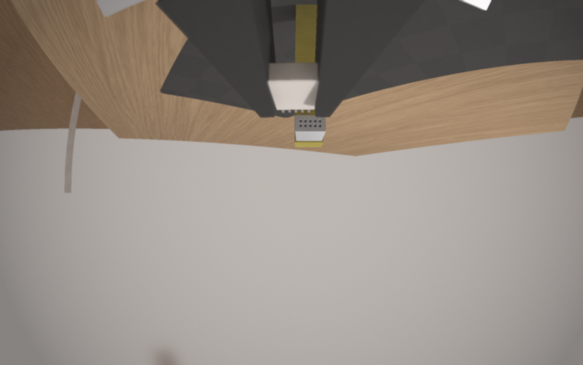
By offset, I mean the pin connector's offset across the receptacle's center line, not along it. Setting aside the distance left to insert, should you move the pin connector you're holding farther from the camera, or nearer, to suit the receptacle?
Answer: Farther
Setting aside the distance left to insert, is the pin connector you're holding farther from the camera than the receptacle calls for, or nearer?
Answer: Nearer
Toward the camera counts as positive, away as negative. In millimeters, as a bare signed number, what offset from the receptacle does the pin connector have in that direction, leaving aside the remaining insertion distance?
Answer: 2.2
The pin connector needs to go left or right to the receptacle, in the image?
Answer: Right
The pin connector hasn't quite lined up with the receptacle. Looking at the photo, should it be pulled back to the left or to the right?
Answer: It should be pulled back to the right.
